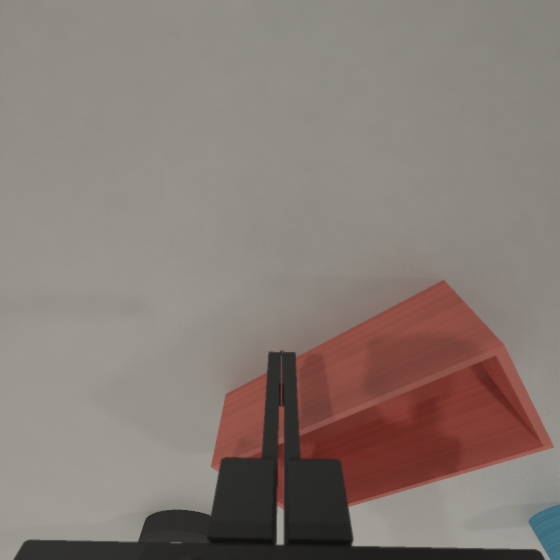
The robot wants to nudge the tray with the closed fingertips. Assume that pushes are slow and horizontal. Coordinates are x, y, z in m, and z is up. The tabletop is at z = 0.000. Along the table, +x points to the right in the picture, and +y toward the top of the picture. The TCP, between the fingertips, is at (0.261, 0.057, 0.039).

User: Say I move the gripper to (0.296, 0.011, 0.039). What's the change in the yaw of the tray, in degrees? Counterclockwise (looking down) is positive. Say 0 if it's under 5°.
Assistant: 0

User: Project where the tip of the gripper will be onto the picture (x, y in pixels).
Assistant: (350, 426)

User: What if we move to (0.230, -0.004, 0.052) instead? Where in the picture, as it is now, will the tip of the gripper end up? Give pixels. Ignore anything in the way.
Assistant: (220, 468)

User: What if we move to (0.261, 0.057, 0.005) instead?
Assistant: (282, 313)
